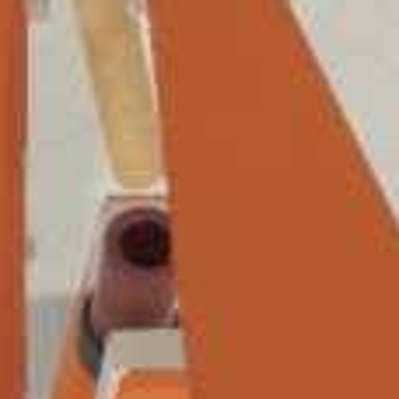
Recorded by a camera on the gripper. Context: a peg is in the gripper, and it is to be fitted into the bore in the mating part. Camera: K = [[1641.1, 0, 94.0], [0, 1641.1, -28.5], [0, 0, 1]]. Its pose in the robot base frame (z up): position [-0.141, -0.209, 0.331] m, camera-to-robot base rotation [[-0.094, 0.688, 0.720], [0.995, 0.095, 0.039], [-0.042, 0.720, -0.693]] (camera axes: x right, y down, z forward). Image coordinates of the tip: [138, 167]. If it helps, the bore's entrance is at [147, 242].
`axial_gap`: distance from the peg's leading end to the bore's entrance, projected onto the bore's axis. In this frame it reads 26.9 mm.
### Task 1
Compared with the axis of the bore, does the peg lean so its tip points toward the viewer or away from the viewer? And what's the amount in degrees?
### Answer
4 deg away
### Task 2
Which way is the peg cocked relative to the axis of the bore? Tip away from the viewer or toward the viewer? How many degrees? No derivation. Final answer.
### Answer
4 deg away
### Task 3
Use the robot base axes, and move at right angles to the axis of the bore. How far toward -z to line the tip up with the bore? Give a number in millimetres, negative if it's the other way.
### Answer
4.8
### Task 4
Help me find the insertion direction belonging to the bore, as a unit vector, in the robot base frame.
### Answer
[1.00, 0.00, -0.05]
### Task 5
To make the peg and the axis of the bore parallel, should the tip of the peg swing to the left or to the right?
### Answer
Left
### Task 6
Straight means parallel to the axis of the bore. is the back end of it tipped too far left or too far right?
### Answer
left
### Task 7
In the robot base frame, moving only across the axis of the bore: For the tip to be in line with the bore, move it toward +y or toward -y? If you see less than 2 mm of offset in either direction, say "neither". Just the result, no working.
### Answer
+y
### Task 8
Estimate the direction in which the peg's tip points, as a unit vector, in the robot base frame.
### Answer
[0.97, 0.22, -0.08]
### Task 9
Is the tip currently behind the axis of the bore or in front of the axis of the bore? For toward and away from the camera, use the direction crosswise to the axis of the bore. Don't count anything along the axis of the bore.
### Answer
In front
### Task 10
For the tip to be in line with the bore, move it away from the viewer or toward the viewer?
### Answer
Away
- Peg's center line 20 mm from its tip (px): [120, 84]
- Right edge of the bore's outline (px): [174, 248]
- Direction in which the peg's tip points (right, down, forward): [0.13, 0.63, 0.77]
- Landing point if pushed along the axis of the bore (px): [118, 267]
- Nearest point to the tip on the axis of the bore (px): [169, 141]
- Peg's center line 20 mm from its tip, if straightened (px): [155, 80]
